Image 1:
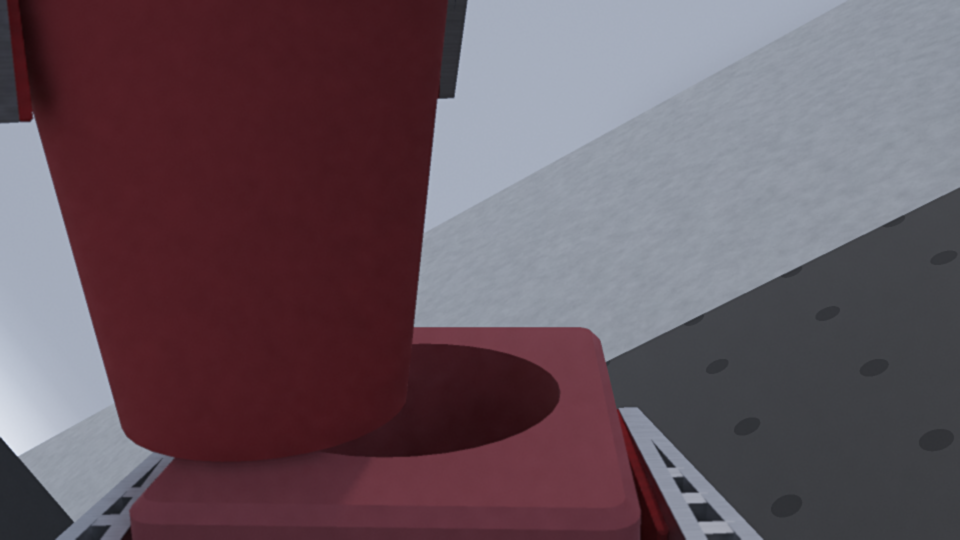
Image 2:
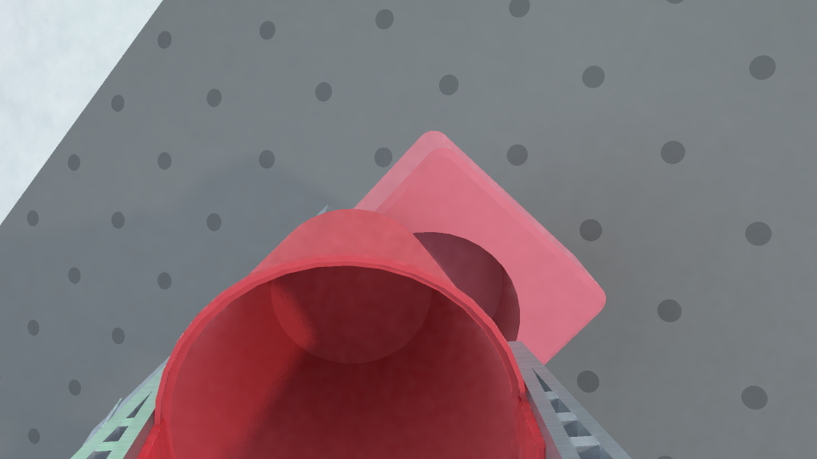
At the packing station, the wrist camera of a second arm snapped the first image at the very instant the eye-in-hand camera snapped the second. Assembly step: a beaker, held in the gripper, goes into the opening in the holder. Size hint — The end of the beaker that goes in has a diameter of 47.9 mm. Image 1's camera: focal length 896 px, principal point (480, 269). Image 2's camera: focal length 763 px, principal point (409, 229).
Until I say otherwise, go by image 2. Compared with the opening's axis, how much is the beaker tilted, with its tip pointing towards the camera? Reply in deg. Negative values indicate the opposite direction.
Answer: 0

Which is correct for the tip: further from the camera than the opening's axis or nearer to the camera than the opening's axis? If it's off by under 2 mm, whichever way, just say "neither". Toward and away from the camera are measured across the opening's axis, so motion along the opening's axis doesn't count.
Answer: Nearer

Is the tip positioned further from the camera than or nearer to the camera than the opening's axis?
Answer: Nearer

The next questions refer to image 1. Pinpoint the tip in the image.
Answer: (268, 401)

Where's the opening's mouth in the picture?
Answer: (407, 391)

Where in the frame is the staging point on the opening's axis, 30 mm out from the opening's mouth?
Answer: (400, 226)

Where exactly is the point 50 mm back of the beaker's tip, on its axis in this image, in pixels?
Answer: (246, 109)

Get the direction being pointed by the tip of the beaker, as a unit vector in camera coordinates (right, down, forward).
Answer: [0.02, 0.97, 0.23]

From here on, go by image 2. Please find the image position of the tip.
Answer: (351, 289)

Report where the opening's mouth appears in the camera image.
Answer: (427, 321)

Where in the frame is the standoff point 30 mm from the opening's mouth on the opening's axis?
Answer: (435, 368)

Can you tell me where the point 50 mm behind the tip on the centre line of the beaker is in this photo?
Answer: (347, 369)

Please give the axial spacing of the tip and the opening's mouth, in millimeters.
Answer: 0.7 mm

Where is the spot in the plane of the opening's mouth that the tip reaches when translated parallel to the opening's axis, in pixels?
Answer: (351, 288)

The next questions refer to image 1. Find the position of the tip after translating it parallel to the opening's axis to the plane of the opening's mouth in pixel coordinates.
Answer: (268, 404)
